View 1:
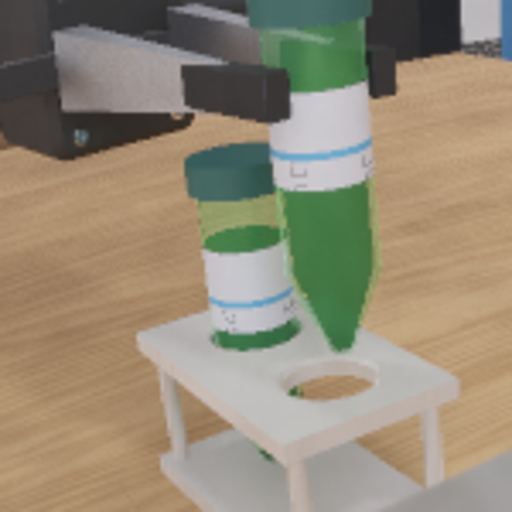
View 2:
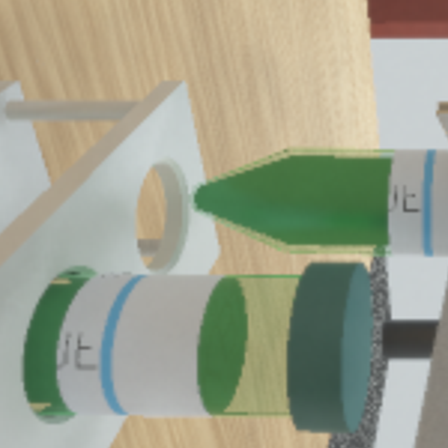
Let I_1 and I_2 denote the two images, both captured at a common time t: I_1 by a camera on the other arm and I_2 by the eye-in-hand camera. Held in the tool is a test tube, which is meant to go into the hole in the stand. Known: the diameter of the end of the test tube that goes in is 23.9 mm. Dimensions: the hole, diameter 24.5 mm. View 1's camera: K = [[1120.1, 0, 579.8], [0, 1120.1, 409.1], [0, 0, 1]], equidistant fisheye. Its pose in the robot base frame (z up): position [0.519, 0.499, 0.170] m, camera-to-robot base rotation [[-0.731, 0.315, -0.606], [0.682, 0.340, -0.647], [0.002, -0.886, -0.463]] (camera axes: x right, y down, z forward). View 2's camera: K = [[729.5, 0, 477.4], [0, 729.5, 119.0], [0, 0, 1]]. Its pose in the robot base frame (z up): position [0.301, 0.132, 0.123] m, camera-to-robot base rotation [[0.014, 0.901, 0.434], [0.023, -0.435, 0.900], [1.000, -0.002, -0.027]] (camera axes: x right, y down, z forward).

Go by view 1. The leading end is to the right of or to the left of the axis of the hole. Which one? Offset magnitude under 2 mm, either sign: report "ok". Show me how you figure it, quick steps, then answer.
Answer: Leading end at [342, 349], hole at [329, 376]
Gap along the axis ≈ 7.1 mm
Pushed straight in, it lands at [345, 374]
Its miss has a component of 16.1 px right
Scale that way ≈ 3.88 px/mm
Offset = 16.1 / 3.88 = 4.1 mm
Final answer: Right
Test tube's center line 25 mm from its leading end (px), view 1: [332, 257]
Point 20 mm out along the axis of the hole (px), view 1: [321, 304]
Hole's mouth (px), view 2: [164, 216]
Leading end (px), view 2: [195, 197]
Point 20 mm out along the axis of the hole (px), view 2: [251, 216]
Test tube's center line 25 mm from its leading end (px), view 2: [304, 200]
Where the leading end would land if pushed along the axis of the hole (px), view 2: [164, 197]
